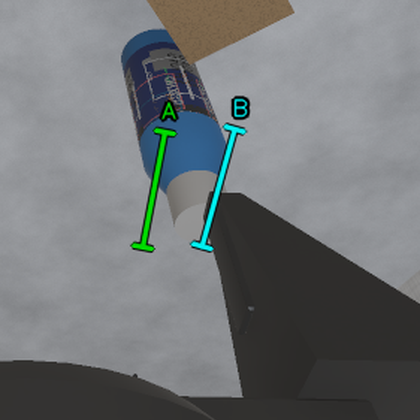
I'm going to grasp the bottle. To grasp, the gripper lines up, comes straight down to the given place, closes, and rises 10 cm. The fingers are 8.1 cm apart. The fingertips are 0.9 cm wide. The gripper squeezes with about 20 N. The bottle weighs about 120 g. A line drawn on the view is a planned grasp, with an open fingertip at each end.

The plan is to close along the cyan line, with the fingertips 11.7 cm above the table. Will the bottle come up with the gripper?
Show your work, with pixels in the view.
Open fingertips: (202, 246) and (234, 129)
Way in: clear.
The fingers overlap it by 1.5 cm from their tips.
Width at the pads: 2.6 cm
Once gripped, the pads press on it about 10° from head-on.
Weight: about 120 g
Center of mass: (172, 116), 0.9 cm horizontally from the middle of where it's gripped
The pads can hold that.
Answer: Yes
